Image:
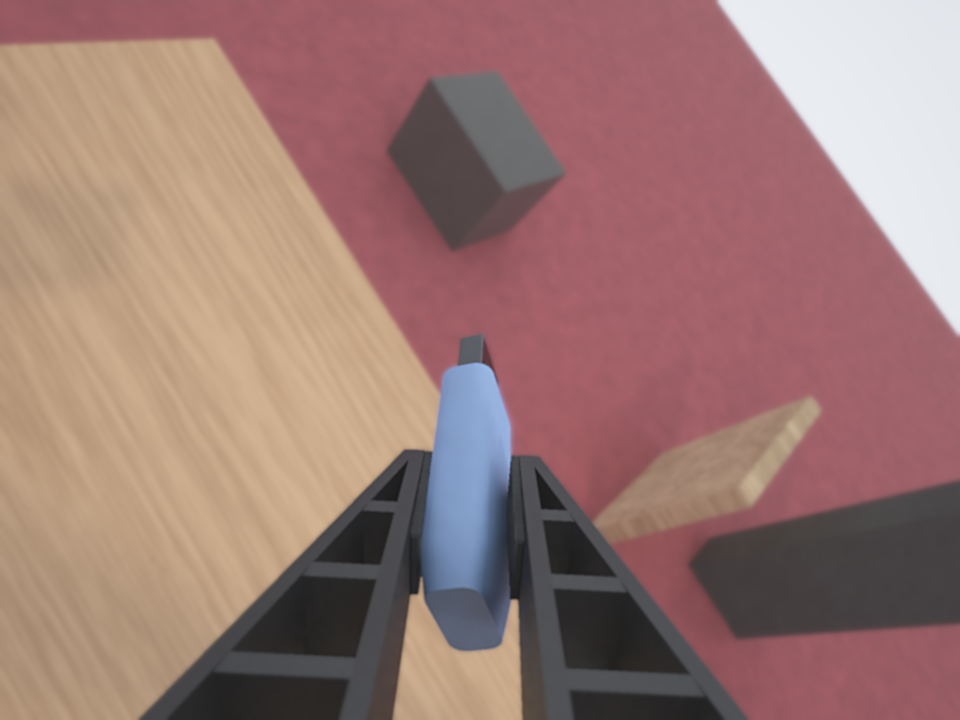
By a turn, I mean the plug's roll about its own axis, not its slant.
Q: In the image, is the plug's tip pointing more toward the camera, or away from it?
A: Away

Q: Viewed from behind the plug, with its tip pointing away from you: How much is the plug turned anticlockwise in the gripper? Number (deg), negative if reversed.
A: 18

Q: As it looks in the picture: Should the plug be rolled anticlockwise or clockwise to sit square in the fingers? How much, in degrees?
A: 18° clockwise
